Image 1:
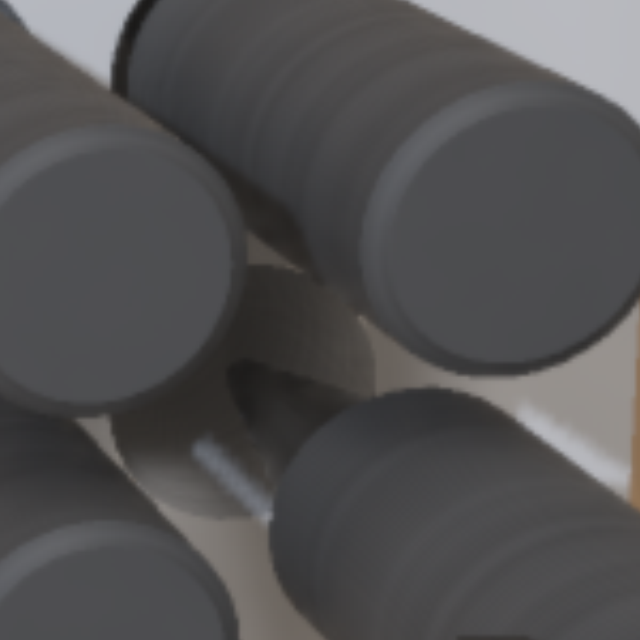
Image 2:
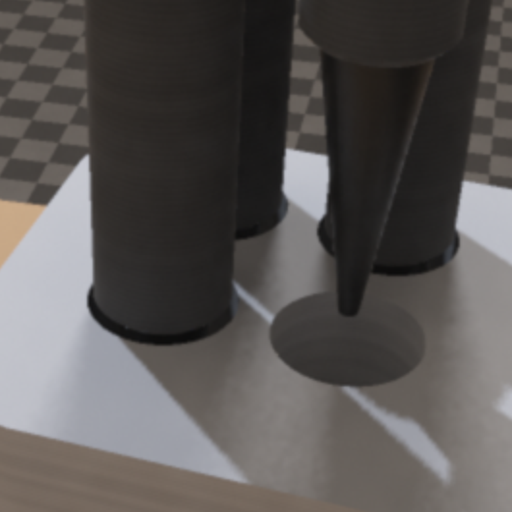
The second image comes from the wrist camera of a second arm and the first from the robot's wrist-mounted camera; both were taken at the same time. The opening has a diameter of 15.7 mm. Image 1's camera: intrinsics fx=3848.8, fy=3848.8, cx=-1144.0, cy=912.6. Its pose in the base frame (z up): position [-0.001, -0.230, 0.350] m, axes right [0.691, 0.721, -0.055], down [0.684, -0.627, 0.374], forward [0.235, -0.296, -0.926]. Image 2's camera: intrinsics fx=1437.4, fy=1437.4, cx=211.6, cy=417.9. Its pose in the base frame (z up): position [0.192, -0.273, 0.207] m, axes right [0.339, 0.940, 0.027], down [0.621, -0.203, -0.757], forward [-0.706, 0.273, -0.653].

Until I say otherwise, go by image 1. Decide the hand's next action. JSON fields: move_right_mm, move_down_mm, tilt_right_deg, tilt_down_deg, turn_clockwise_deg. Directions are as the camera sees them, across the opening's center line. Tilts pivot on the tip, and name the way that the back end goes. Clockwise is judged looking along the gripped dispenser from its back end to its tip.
{"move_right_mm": 0.7, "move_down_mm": 1.6, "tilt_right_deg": 0, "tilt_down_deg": 0, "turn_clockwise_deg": 0}
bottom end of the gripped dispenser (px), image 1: (243, 376)
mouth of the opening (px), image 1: (241, 393)
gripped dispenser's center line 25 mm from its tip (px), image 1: (374, 490)
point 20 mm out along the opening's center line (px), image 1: (342, 483)
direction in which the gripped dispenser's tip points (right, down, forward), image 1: [0.05, -0.37, 0.93]
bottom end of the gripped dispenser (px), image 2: (348, 310)
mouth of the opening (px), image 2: (347, 337)
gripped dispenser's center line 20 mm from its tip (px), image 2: (368, 133)
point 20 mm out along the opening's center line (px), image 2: (366, 162)
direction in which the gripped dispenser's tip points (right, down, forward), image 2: [-0.03, 0.76, 0.65]
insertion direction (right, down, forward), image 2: [-0.03, 0.76, 0.65]
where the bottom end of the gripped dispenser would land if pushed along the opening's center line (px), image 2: (346, 326)
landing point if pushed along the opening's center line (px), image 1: (233, 367)
